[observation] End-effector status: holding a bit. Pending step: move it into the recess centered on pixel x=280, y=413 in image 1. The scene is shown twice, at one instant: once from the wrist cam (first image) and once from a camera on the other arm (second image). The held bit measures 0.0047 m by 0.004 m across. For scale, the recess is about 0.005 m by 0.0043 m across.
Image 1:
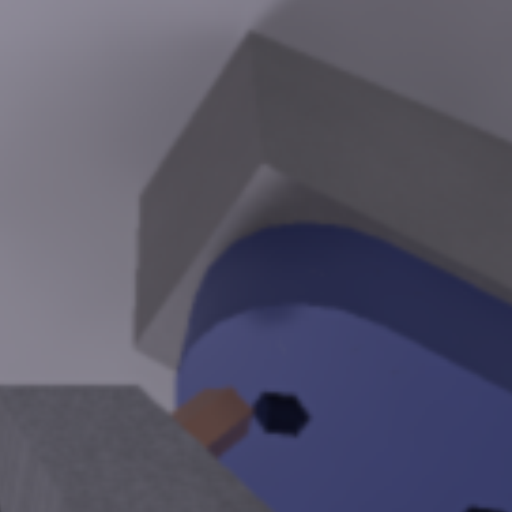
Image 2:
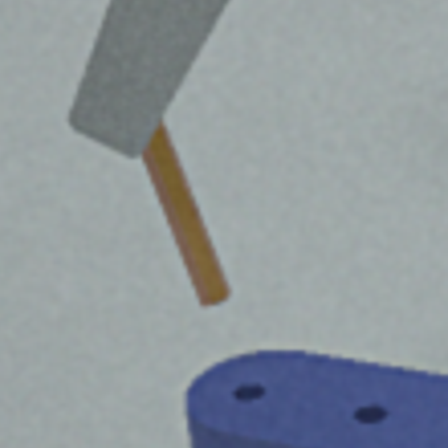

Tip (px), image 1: [227, 410]
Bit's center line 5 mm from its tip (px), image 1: [203, 428]
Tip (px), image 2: [217, 301]
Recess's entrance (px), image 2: [249, 392]
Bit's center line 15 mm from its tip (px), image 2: [176, 199]
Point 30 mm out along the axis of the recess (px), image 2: [227, 188]
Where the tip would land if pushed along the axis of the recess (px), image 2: [225, 371]
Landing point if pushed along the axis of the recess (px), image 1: [238, 345]

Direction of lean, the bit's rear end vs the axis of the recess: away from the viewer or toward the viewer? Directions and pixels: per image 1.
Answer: Toward

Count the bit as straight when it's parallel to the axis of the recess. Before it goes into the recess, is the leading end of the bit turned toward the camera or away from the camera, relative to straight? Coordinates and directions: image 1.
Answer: away

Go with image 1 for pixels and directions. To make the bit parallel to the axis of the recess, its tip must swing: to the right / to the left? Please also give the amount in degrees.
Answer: Left, 17°

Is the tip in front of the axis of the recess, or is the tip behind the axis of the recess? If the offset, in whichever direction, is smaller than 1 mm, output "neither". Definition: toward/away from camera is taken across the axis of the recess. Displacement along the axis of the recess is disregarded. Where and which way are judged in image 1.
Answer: In front

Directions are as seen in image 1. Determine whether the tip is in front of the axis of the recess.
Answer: Yes

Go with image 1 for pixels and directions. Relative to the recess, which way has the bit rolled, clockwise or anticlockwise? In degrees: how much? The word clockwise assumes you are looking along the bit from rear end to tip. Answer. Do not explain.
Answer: Anticlockwise, 18°

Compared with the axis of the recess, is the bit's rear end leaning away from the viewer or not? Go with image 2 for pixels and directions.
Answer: Yes

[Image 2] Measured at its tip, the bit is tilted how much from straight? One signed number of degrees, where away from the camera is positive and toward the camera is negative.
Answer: -12°
